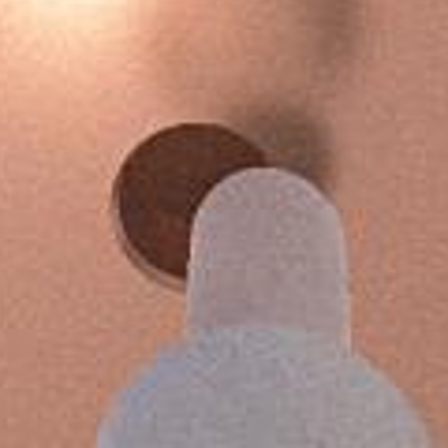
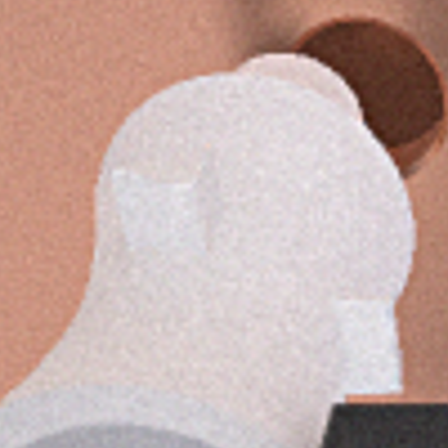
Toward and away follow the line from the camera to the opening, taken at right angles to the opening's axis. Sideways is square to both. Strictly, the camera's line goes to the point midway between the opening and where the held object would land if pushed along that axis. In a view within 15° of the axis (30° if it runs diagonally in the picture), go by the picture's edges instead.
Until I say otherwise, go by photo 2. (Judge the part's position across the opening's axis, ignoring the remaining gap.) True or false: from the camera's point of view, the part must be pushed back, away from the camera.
False
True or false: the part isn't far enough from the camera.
False
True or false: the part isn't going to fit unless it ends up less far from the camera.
True
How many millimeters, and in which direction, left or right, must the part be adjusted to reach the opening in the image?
4.6 mm, right
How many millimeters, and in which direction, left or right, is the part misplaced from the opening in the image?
4.6 mm, left
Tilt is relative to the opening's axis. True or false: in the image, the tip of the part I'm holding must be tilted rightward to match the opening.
True
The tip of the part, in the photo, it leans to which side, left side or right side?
left
